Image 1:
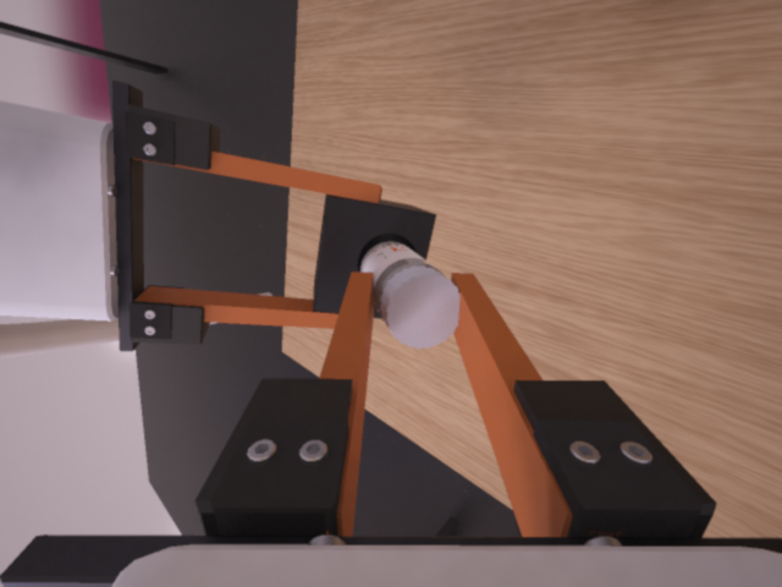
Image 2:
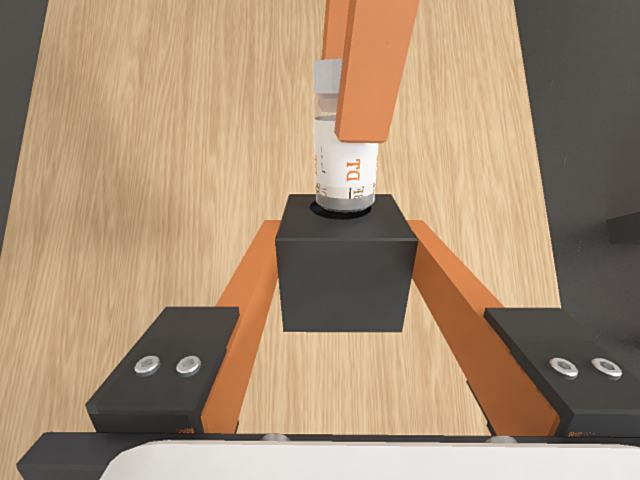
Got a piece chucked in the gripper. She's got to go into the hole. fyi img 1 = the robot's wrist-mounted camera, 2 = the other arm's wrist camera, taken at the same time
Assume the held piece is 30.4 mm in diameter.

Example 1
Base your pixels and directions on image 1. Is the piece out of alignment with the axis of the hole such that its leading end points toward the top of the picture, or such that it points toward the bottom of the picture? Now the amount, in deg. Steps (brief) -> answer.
Leading end at (388, 269)
50 mm back along its center line: (414, 299)
If it were straight, that would be at (412, 302)
The difference has a component of 1.9 px toward the top of the picture
At about 2.37 px/mm, that's 1.9 / 2.37 = 0.8 mm
Its rear end leans asin(0.8 / 50) = 1° that way, so its leading end points toward the bottom of the picture
So: down, 1°
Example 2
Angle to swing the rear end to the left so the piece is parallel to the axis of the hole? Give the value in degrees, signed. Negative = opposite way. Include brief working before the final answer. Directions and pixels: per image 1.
Leading end at (388, 269)
50 mm back along its center line: (414, 299)
If it were straight, that would be at (412, 302)
The difference has a component of 2.8 px to the right
At about 2.45 px/mm, that's 2.8 / 2.45 = 1.1 mm
Its rear end leans asin(1.1 / 50) = 1° that way, so its leading end points to the left
So: 1
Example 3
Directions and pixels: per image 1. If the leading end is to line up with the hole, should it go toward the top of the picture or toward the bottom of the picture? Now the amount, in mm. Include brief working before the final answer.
Leading end at (388, 269), hole at (388, 264)
Gap along the axis ≈ 2.2 mm
Pushed straight in, it lands at (388, 268)
Its miss has a component of 4.2 px toward the bottom of the picture
Scale that way ≈ 1.83 px/mm
Offset = 4.2 / 1.83 = 2.3 mm
So: up, 2.3 mm
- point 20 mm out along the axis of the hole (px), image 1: (396, 274)
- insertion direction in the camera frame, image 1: [-0.19, -0.32, 0.93]
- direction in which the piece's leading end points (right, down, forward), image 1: [-0.21, -0.30, 0.93]
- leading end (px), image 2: (344, 202)
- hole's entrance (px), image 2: (340, 206)
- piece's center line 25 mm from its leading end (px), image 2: (345, 154)
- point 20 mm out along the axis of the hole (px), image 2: (341, 169)
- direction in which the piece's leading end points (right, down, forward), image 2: [0.03, 0.88, 0.47]
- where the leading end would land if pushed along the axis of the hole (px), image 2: (344, 206)
